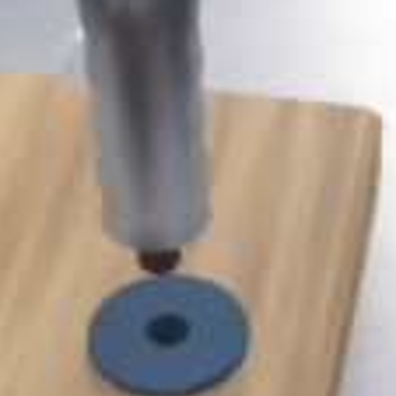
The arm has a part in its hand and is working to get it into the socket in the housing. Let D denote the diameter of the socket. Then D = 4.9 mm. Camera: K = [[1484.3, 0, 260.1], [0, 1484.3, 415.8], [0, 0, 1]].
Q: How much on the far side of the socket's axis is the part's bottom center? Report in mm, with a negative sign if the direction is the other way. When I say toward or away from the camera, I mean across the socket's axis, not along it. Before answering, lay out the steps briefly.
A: Bottom at (159, 260), socket at (167, 329)
Gap along the axis ≈ 10.5 mm
Pushed straight in, it lands at (167, 329)
Its miss has a component of 0.1 px away from the camera
Scale that way ≈ 6.82 px/mm
Offset = 0.1 / 6.82 = 0.0 mm
Answer: 0.0
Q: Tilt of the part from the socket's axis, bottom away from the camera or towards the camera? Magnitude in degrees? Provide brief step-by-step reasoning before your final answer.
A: If it were straight, the part would be seen about 45° from end-on
It's seen about 49° from end-on
Its top leans 49 - 45 = 4° away from the camera, so its bottom points towards the camera
Answer: 4° towards
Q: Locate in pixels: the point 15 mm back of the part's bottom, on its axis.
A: (150, 141)
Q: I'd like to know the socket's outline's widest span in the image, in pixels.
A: 45
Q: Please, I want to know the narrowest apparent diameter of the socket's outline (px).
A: 33
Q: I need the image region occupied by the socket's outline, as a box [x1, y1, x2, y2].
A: [145, 313, 190, 346]
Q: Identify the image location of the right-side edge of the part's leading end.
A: (181, 258)
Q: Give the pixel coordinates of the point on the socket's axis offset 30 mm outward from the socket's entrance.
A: (142, 111)
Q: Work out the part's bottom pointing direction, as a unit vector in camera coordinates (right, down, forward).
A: [0.01, 0.69, 0.73]
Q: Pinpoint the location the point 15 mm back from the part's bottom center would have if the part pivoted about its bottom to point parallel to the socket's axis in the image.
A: (146, 148)
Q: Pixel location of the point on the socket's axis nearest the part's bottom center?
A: (159, 260)
